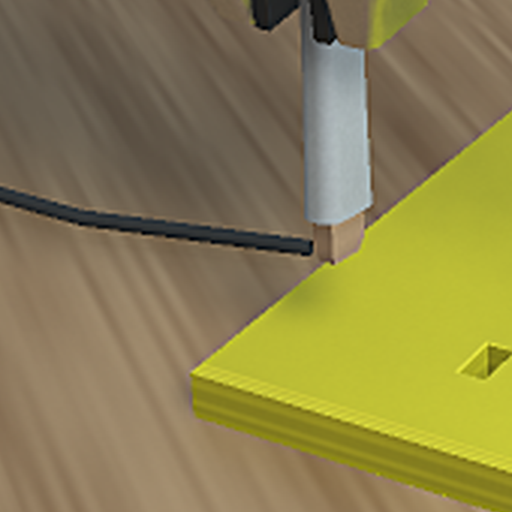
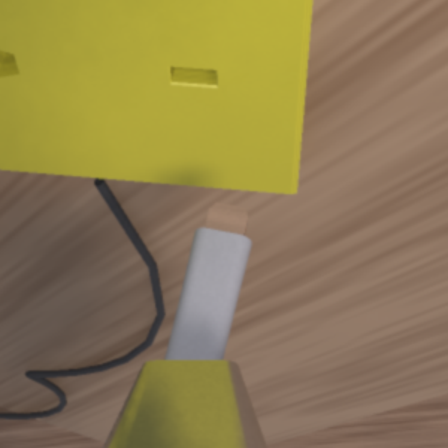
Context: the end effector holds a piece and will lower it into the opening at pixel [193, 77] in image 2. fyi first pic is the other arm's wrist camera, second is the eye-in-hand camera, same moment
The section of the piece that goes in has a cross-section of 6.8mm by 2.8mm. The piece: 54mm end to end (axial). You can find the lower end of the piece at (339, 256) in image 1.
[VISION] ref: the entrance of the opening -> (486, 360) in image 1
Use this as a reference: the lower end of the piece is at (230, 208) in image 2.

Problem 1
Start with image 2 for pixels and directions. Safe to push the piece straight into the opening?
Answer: Not yet. Swing the piece's rear end 5° right and 3° towards the camera, pivoting on its tip. Roll it 3° counterclockwise, as seen from its rear end. Shift the piece 10.0 mm left and 15.2 mm towards the camera. Then push it straight in.

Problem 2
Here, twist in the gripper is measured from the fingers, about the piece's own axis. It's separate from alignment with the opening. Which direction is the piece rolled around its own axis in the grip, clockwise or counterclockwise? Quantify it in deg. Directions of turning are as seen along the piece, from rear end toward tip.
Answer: 3° clockwise

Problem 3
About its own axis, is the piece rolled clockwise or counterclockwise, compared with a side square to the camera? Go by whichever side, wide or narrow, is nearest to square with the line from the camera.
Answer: counterclockwise
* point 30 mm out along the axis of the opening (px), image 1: (485, 149)
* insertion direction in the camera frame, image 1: [0.00, 0.85, 0.53]
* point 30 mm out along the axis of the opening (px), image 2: (163, 227)
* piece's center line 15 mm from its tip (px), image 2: (211, 285)
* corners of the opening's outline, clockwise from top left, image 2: (169, 67), (215, 71), (216, 86), (171, 83)
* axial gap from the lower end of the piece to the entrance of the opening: 14.6 mm
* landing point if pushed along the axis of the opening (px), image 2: (239, 142)
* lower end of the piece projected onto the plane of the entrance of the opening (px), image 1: (344, 355)

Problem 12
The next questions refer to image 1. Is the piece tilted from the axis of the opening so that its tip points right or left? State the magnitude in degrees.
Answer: 0°
